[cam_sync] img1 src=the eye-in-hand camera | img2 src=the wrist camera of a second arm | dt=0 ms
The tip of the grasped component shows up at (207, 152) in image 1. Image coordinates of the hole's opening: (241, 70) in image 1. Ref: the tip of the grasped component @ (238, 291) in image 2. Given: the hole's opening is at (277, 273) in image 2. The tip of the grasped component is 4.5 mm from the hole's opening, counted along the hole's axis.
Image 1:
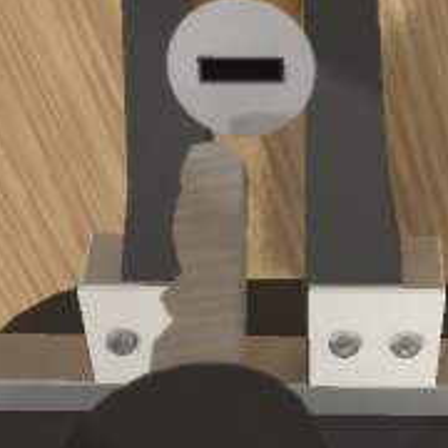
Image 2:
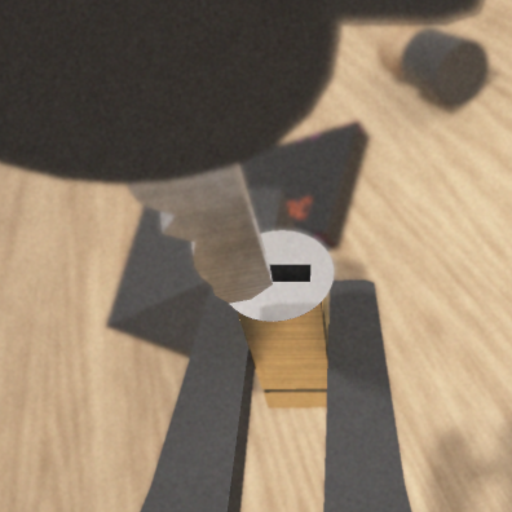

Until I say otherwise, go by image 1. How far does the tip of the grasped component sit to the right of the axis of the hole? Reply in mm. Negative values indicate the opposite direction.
-2
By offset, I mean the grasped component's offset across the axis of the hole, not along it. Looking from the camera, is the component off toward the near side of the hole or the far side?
Far side
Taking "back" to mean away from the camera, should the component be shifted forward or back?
forward
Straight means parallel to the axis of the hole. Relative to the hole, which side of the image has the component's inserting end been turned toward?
Left
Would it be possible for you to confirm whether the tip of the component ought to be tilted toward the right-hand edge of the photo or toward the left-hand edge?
It ought to be tilted toward the right-hand edge.
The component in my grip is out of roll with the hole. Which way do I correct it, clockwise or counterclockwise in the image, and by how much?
Clockwise, by 11°.
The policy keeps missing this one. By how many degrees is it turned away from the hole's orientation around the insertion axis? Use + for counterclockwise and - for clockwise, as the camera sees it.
11°
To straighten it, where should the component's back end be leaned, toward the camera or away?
It should be leaned toward the camera.
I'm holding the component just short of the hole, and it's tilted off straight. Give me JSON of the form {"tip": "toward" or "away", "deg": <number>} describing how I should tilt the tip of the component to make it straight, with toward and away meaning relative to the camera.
{"tip": "away", "deg": 13}
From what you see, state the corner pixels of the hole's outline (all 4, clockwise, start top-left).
(196, 56), (284, 56), (284, 83), (199, 83)
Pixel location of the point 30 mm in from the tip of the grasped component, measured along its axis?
(193, 423)
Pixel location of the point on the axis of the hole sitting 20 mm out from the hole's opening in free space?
(226, 195)
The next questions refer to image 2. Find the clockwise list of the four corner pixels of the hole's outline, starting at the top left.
(245, 265), (311, 264), (310, 281), (243, 282)
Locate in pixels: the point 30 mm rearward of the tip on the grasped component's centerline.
(155, 113)
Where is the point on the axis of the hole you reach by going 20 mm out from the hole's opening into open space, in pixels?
(252, 146)
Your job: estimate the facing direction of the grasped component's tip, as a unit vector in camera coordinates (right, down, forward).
[0.00, 0.39, 0.92]
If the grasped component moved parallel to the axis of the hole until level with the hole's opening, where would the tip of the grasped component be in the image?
(245, 313)
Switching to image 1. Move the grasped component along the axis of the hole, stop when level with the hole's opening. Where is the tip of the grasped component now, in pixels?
(210, 126)
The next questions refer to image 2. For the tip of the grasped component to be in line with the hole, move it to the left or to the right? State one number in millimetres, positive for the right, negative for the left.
5
